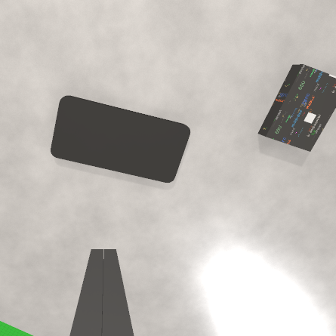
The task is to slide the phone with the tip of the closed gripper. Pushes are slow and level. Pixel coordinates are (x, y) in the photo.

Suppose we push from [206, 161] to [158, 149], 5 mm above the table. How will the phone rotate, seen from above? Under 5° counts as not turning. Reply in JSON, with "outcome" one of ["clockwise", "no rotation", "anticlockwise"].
{"outcome": "no rotation"}
